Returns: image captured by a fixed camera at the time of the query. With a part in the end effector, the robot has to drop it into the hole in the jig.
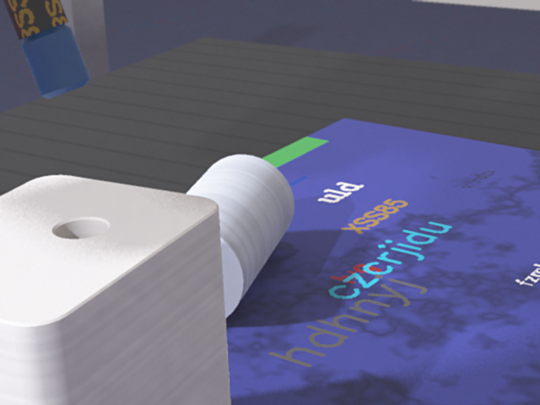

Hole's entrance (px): (81, 227)
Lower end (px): (67, 91)
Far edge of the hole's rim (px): (80, 217)
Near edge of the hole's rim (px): (82, 237)
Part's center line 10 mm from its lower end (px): (46, 38)
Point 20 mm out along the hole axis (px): (69, 125)
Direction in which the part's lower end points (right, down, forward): [0.34, 0.92, 0.18]
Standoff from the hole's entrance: 26.5 mm
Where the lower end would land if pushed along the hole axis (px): (82, 227)
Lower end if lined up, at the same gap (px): (66, 91)

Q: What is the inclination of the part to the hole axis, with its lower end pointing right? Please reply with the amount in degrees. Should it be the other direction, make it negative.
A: 15.3

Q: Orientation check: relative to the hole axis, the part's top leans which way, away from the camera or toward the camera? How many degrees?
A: Away, 13.3°

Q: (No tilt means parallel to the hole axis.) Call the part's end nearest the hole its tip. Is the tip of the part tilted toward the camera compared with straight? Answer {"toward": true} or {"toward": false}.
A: {"toward": true}
